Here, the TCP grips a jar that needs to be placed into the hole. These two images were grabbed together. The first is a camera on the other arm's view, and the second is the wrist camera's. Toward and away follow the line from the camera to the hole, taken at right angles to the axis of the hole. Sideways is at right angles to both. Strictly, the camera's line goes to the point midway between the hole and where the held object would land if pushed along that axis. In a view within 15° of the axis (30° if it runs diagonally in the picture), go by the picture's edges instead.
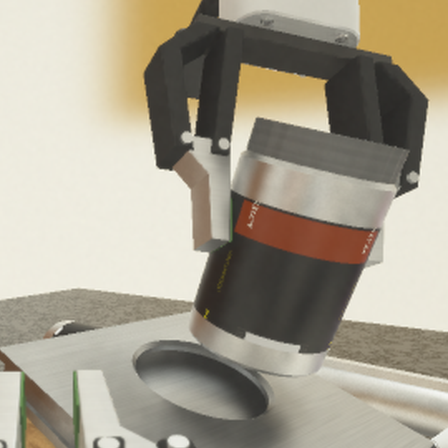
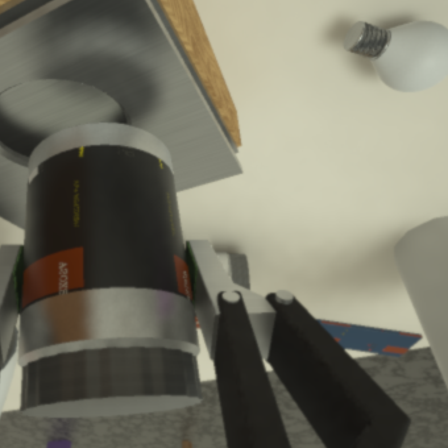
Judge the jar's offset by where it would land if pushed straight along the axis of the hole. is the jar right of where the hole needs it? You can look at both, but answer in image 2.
yes
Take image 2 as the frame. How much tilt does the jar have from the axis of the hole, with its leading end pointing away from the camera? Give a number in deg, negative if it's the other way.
2
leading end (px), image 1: [251, 344]
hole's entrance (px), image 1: [202, 375]
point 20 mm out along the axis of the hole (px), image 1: [215, 335]
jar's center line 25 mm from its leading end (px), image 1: [271, 291]
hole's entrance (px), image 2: [58, 132]
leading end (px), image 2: [100, 165]
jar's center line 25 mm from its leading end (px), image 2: [103, 219]
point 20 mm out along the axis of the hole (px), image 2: [57, 172]
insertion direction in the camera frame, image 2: [-0.04, -0.87, 0.49]
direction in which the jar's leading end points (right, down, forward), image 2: [-0.06, -0.86, 0.51]
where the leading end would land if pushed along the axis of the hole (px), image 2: [99, 131]
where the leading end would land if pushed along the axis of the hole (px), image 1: [238, 378]
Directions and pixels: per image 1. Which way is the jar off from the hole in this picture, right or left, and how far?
Right, 14.9 mm
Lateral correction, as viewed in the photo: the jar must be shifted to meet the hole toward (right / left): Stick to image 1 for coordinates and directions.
Left
